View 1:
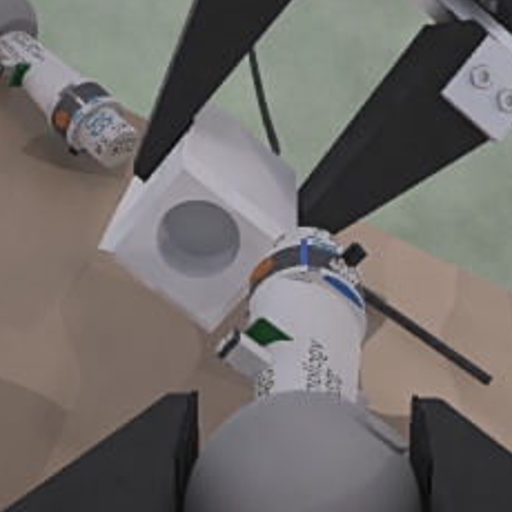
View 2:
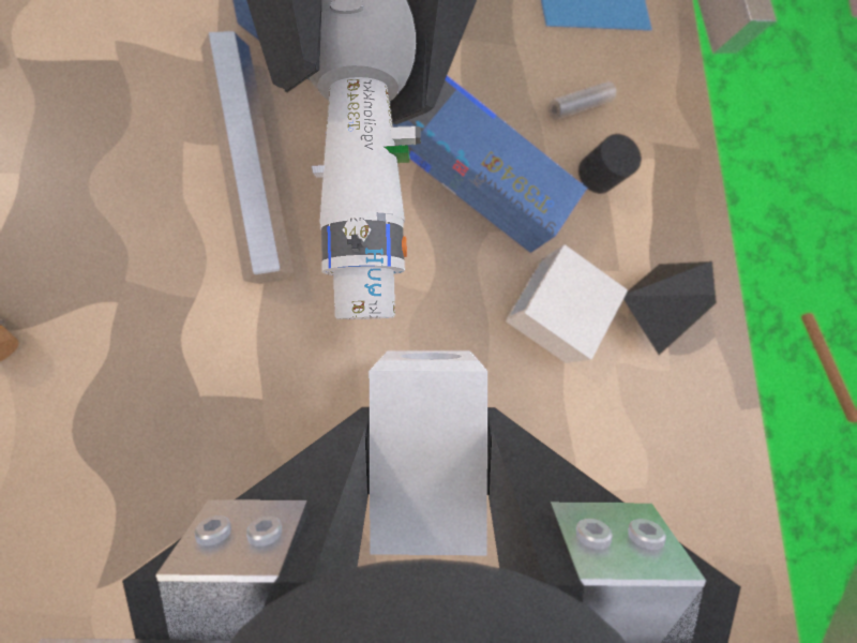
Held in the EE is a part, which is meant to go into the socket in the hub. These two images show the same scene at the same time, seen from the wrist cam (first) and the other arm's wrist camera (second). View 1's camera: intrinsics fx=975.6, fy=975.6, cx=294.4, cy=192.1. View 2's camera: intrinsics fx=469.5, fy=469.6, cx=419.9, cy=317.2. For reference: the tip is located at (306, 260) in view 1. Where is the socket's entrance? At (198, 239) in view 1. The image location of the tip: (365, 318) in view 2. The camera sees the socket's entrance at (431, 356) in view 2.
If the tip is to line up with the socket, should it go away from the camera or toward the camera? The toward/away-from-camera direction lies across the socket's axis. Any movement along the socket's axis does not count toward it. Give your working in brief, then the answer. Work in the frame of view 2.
View 2: tip at (365, 318), socket at (431, 356)
View 1: tip at (306, 260), socket at (198, 239)
Let g be the gap along the axis, d the offset away from view 2's camera, and s the offset to the right in view 2
s ≈ -17.6 mm
In view 2 it looks 9.5 mm out along the axis: 0.99 g + 0.12 d + 0.01 s = 9.5
In view 1 it looks -1.2 mm out along the axis: 0.37 g + 0.86 d - 0.35 s = -1.2
Solving: g = 11.4 mm, d = -13.5 mm
=> Away

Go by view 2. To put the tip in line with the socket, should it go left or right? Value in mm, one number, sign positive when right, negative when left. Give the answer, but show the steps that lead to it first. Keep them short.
Tip at (365, 318), socket at (431, 356)
Gap along the axis ≈ 11.2 mm
Pushed straight in, it lands at (365, 362)
Its miss has a component of 65.6 px left
Scale that way ≈ 3.73 px/mm
Offset = 65.6 / 3.73 = 17.6 mm
=> +17.6

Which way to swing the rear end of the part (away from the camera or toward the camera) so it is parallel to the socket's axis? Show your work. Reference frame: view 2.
Tip at (365, 318)
50 mm back along its center line: (359, 123)
If it were straight, that would be at (364, 116)
The difference has a component of 5.8 px away from the camera
At about 1.56 px/mm, that's 5.8 / 1.56 = 3.7 mm
Its rear end leans asin(3.7 / 50) = 4° that way, so its tip points toward the camera
=> Toward
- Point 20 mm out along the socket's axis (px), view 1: (188, 278)
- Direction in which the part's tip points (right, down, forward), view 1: [0.02, -0.39, 0.92]
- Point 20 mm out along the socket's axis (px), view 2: (431, 285)
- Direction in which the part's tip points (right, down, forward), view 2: [0.03, 1.00, -0.04]
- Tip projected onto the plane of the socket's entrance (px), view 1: (306, 239)
